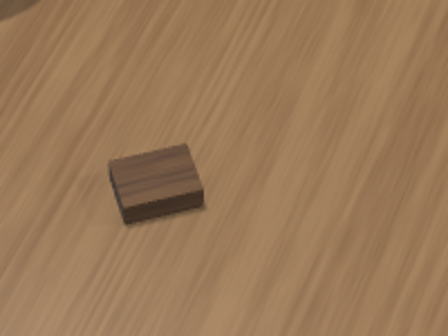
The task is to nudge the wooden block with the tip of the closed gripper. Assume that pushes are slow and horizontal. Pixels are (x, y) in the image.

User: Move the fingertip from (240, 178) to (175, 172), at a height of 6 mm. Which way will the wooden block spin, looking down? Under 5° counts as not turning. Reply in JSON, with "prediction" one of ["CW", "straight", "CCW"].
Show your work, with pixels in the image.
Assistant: In the image, it goes mostly left.
The center of mass is at (155, 183).
The push's line passes above the center of mass.
Pushing left, above the center of mass, turns it counterclockwise.
Answer: {"prediction": "CCW"}
